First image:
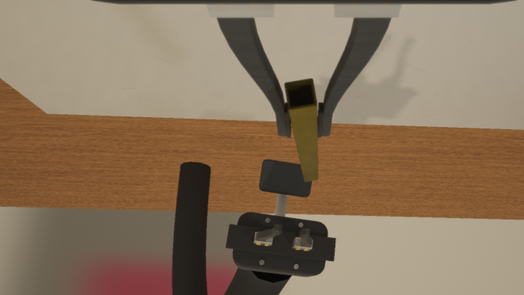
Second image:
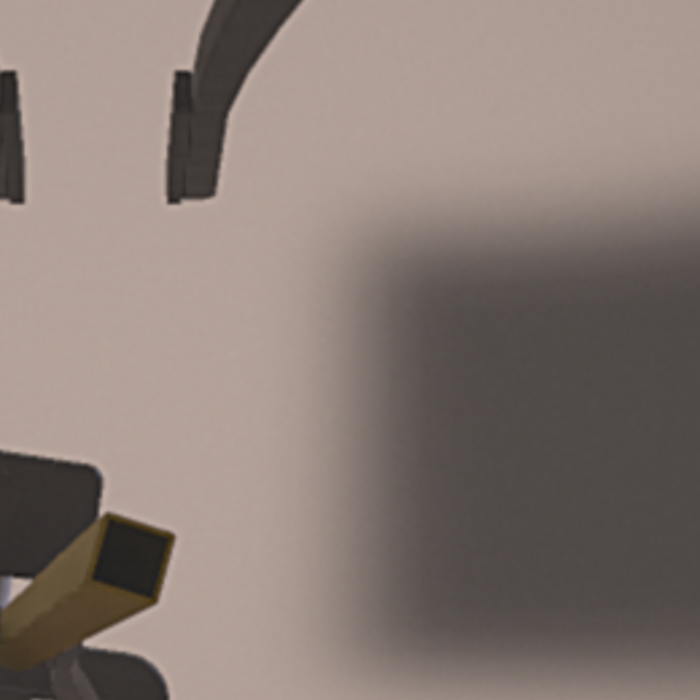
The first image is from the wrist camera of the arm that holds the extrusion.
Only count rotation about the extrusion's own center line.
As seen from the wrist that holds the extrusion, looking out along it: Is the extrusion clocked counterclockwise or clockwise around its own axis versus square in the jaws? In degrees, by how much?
Counterclockwise, 9°
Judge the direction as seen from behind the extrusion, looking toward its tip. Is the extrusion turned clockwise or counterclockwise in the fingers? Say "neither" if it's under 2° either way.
Counterclockwise
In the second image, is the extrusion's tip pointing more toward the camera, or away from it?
Toward
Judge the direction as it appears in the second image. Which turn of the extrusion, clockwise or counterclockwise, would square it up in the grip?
Counterclockwise
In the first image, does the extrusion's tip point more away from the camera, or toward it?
Away
